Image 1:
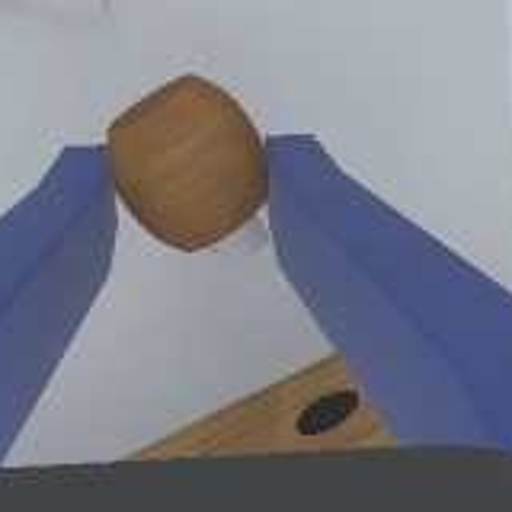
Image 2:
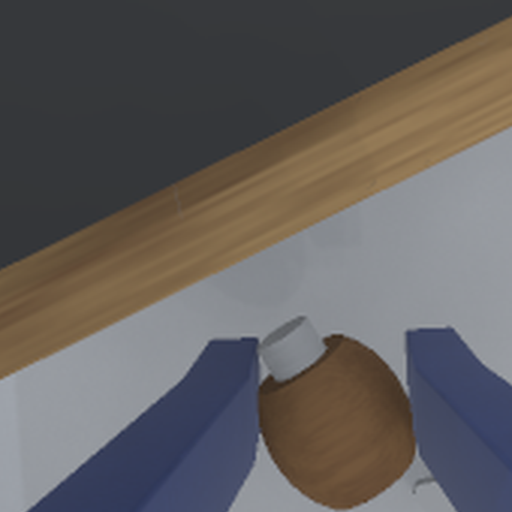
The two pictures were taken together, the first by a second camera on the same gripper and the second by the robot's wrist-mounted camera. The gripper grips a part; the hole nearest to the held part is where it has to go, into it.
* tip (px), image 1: [244, 251]
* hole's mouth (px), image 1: [327, 412]
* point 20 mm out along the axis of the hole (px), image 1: [269, 297]
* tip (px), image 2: [281, 332]
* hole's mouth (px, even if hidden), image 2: [198, 167]
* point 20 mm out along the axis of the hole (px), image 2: [256, 281]
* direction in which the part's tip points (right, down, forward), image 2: [-0.53, -0.85, -0.04]
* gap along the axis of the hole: 29 mm
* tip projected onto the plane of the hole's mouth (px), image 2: [198, 168]
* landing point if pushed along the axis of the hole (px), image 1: [327, 417]

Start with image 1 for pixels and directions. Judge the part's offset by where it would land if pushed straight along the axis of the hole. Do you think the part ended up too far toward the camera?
Yes

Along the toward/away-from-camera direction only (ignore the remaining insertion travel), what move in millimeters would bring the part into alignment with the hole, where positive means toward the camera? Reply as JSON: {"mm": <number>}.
{"mm": -2}
